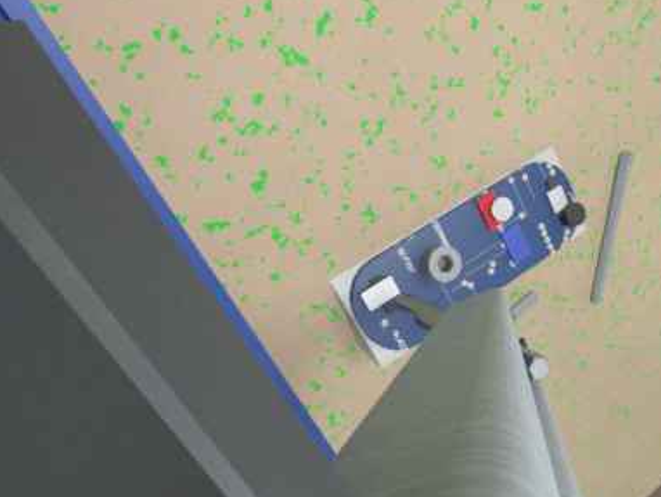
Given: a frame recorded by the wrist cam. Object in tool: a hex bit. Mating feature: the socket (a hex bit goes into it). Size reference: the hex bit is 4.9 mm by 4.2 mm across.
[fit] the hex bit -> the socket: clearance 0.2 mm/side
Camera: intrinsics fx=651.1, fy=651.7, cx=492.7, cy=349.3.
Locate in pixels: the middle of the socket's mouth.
(445, 264)

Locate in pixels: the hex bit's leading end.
(404, 300)

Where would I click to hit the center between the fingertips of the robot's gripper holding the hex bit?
(493, 336)

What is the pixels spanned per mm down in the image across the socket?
3.6

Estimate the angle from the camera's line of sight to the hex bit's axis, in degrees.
24

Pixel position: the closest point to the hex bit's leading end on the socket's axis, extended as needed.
(453, 265)

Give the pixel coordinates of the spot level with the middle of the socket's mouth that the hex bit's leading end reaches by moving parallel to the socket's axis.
(397, 298)

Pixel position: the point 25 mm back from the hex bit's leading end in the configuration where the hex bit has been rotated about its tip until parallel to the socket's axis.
(443, 312)

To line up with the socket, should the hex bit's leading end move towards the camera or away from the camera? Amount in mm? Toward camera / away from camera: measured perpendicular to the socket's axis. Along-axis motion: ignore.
12 mm away

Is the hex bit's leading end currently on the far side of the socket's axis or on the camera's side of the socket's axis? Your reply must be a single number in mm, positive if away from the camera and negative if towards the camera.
-12

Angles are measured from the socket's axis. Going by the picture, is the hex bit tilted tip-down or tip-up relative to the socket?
tip-up

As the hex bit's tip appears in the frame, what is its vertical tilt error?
Tip tilted up
